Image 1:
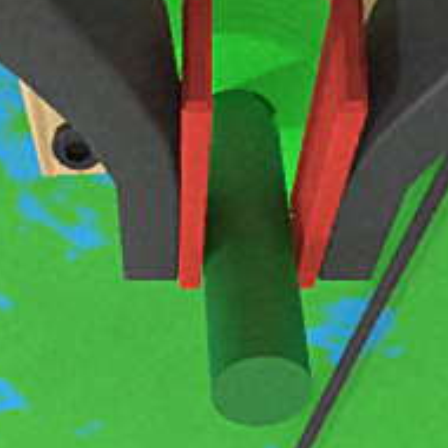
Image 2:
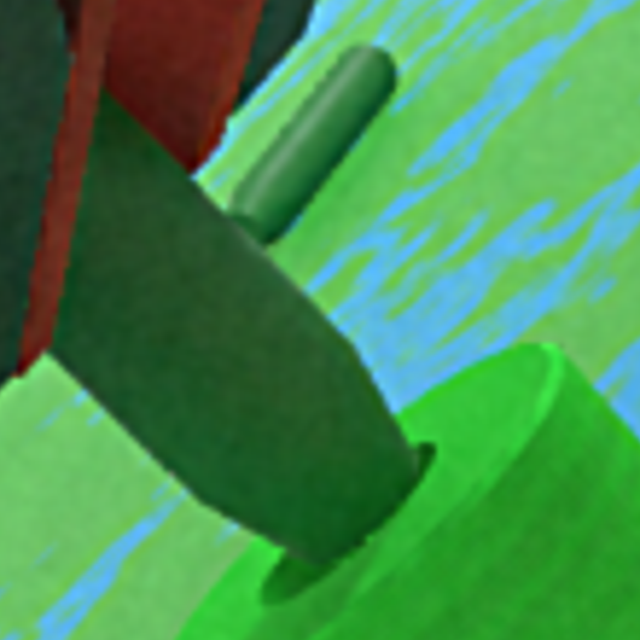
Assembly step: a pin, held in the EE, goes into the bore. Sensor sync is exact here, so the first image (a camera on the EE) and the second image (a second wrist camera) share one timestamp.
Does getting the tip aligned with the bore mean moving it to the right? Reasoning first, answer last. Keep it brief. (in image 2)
Tip at [361, 510], bore at [345, 524]
Gap along the axis ≈ 0.4 mm
Pushed straight in, it lands at [368, 517]
Its miss has a component of 22.0 px to the right
Scale that way ≈ 26.5 px/mm
Offset = 22.0 / 26.5 = 0.8 mm
So: No
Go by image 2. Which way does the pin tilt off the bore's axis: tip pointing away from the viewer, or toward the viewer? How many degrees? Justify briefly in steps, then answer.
Tip at [361, 510]
10 mm back along its center line: [182, 330]
If it were straight, that would be at [186, 320]
The difference has a component of 3.3 px toward the viewer
At about 3.8 px/mm, that's 3.3 / 3.8 = 0.9 mm
Its rear end leans asin(0.9 / 10) = 5° that way, so its tip points away from the viewer
So: 5° away
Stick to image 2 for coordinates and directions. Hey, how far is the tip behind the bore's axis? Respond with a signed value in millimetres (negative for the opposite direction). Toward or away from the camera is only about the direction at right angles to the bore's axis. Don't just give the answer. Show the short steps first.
Image 2: tip at [361, 510], bore at [345, 524]
Image 1: tip at [235, 114], bore at [235, 127]
Let g be the gap along the axis, d the offset away from image 2's camera, and s the offset to the right in image 2
s ≈ 0.8 mm
In image 2 it looks 0.0 mm out along the axis: 0.97 g + 0.23 d = 0.0
In image 1 it looks -1.2 mm out along the axis: 0.62 g + 0.71 d - 0.33 s = -1.2
Solving: g = 0.4 mm, d = -1.7 mm
So: -1.7
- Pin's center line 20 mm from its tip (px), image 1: [247, 248]
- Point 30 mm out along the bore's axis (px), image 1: [230, 354]
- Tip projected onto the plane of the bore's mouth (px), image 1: [235, 112]
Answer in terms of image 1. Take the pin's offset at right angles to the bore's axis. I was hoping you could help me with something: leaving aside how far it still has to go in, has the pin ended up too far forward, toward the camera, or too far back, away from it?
forward
